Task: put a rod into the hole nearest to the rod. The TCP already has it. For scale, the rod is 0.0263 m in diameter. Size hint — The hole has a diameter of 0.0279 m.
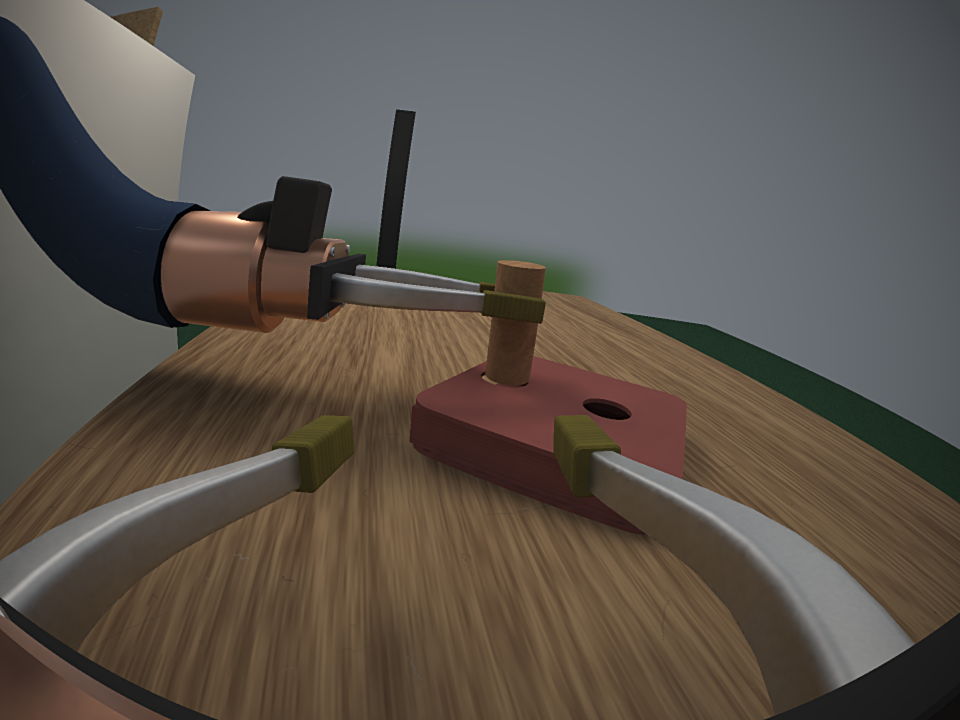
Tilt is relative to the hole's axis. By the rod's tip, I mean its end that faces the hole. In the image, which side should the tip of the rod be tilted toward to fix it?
Left

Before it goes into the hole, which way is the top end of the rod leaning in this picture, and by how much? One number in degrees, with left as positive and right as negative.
2°

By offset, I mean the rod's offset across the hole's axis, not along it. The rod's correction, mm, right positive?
-1.3 mm

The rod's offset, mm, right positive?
1.3 mm

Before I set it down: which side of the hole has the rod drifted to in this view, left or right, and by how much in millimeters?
Right, 1.3 millimeters

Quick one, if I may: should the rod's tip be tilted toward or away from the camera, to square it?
Toward

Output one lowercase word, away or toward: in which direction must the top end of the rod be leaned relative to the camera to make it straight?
away

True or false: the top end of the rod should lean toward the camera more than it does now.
False
